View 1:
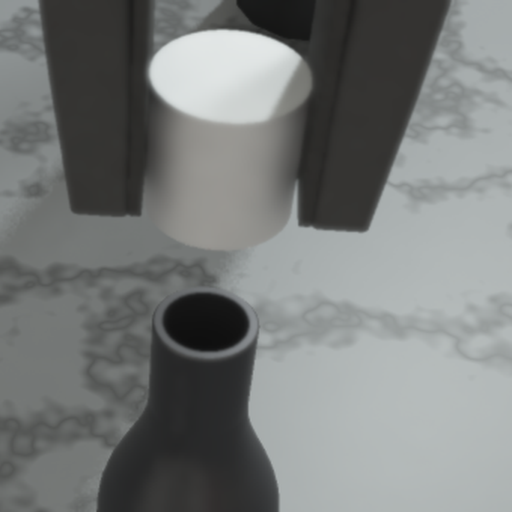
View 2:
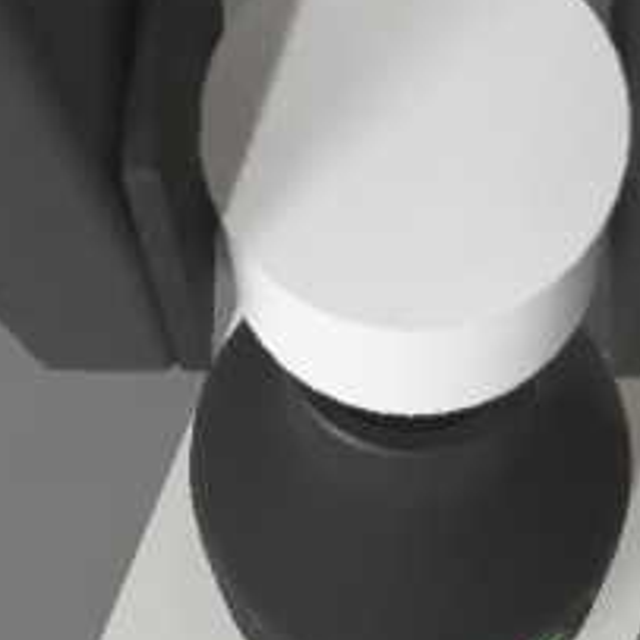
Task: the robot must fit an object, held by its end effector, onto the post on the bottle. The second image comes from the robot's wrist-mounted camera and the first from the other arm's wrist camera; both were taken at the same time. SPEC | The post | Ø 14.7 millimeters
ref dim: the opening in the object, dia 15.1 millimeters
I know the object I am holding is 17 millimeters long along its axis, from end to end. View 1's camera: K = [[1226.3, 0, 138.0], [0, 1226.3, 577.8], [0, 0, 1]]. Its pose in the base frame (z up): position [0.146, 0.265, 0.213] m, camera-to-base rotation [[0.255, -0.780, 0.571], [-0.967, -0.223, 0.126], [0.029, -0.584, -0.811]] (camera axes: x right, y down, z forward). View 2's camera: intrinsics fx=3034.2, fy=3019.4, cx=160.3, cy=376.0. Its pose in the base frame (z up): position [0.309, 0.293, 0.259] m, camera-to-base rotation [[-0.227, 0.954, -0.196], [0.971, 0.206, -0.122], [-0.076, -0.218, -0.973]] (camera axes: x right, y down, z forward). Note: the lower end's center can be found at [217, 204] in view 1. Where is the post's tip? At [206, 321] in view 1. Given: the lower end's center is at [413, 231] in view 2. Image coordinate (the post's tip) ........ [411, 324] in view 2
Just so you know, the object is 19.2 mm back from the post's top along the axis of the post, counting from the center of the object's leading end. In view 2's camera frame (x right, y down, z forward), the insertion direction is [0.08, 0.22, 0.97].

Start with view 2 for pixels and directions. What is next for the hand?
It's lined up and straight, so slide it straight on.
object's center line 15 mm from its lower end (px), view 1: [229, 94]
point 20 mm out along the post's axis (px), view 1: [218, 199]
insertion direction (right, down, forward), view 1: [-0.03, 0.58, 0.81]
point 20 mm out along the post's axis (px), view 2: [413, 227]
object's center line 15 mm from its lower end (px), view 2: [413, 140]
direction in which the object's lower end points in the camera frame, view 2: [0.08, 0.22, 0.97]
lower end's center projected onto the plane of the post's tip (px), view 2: [411, 324]
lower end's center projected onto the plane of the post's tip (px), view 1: [206, 321]
